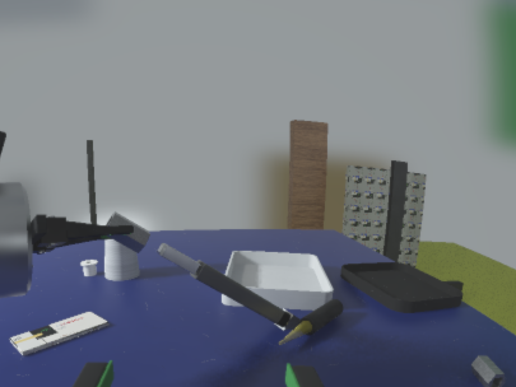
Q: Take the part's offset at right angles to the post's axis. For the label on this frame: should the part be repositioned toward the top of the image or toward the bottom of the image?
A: Top

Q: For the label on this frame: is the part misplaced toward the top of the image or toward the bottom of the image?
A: Bottom

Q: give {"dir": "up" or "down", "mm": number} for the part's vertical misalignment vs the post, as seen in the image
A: {"dir": "down", "mm": 2}

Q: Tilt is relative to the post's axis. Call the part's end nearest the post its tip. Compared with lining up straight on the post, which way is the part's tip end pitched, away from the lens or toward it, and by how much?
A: Toward the lens, 7°
